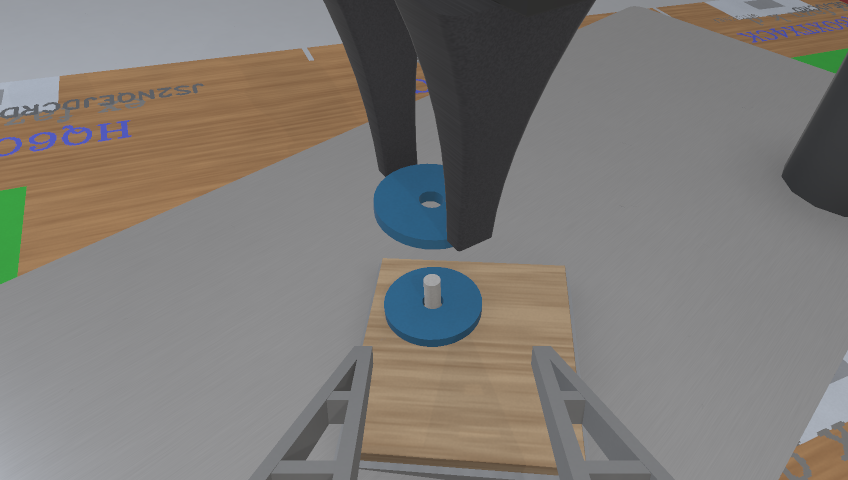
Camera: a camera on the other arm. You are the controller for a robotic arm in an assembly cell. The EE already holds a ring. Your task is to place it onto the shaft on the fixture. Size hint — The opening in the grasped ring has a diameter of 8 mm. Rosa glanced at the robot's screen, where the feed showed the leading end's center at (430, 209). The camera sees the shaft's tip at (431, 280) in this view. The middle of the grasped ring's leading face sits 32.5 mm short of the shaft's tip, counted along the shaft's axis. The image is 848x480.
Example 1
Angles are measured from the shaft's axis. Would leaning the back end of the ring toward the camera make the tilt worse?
Yes
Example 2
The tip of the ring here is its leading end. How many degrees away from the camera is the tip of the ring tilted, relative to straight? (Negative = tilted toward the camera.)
4°
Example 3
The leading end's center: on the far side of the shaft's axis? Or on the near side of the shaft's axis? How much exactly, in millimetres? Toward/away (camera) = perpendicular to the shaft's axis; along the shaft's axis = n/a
0 mm
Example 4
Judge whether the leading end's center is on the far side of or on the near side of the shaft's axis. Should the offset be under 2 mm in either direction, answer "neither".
neither
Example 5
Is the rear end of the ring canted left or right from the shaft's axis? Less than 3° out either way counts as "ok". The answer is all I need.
right
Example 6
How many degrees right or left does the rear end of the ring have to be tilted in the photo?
4° left.
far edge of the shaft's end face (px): (431, 273)
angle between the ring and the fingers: 6°
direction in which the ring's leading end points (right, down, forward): [-0.04, 0.70, 0.72]
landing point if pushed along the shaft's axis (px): (433, 279)
